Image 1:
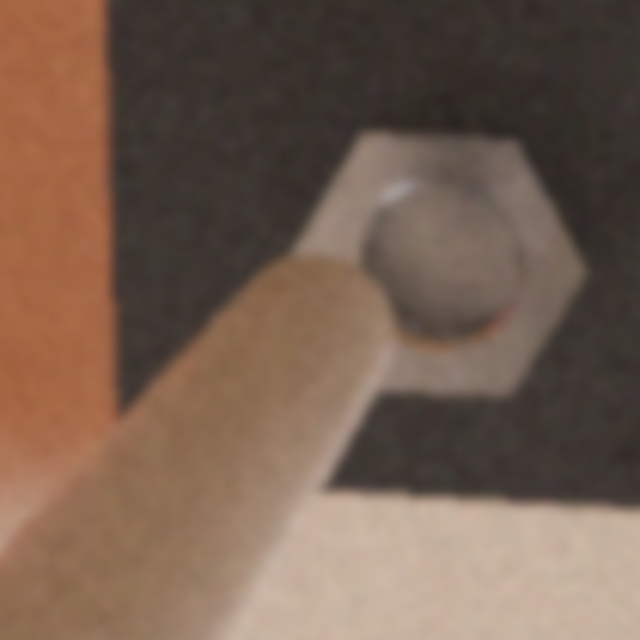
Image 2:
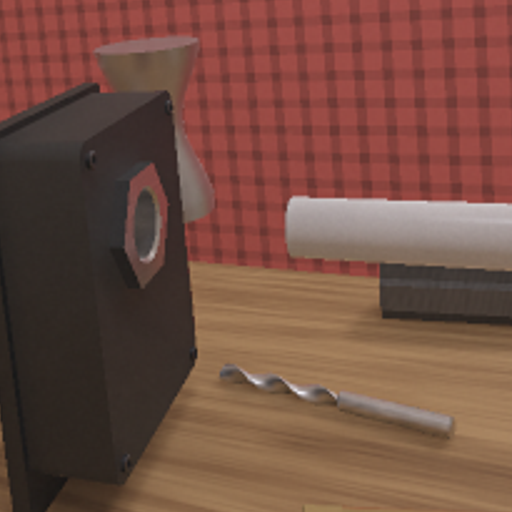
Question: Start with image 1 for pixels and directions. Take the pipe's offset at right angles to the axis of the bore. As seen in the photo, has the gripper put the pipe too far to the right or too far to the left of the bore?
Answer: It has put it too far to the left.
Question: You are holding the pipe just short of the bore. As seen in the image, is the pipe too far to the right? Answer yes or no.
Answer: No
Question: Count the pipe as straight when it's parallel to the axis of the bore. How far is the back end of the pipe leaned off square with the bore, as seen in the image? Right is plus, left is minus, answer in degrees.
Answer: 2.5°
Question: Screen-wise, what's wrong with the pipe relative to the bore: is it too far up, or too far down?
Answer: It's too far up on the screen.
